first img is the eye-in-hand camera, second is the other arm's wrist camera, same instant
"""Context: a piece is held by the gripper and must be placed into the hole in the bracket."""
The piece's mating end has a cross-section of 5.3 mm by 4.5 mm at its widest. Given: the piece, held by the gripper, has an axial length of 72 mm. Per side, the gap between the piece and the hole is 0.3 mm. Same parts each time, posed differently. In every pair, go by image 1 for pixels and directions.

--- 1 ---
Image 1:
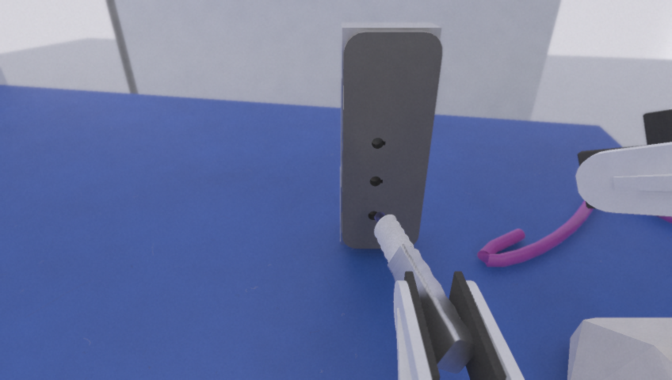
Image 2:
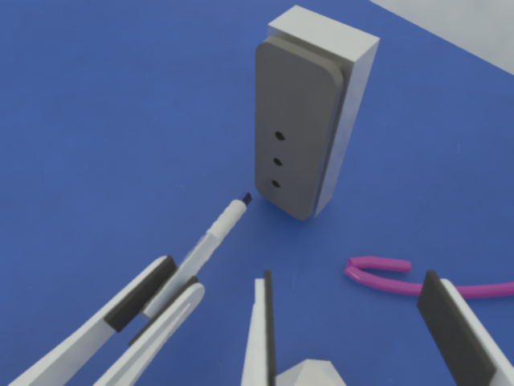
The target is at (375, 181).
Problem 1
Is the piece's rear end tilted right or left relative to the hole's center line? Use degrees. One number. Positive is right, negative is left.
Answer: 9.5
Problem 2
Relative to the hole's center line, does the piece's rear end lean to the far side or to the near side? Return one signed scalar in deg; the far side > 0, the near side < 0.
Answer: -4.4
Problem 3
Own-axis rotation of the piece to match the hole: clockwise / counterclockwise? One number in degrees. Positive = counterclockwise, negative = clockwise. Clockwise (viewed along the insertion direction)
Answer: 29.3
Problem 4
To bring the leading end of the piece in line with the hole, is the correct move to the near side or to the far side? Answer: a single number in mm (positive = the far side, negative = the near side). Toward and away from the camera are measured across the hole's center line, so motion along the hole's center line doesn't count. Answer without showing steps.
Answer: -3

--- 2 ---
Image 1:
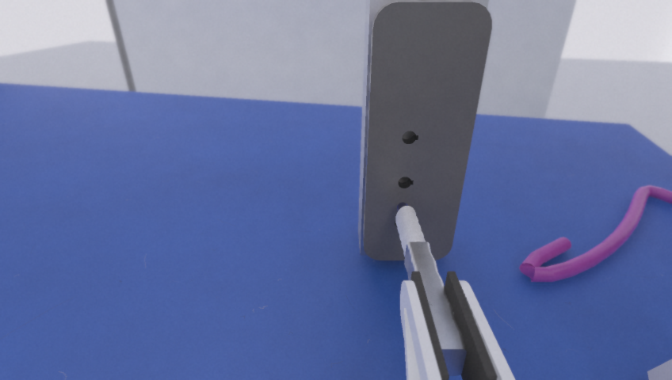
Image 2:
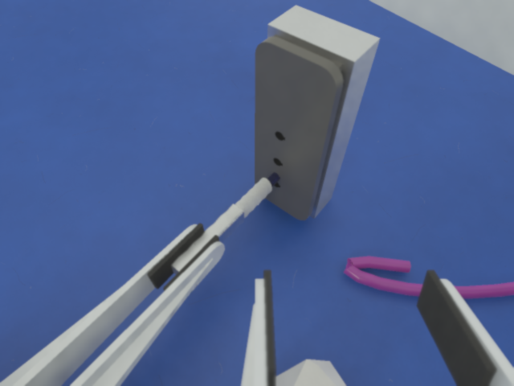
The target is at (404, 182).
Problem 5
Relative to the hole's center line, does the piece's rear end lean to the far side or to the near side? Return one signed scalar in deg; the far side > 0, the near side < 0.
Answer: -1.1
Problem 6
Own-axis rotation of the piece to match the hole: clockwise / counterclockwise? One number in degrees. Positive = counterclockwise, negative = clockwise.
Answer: 0.0
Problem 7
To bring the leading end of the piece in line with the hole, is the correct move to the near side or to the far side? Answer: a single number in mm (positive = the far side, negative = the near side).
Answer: -10
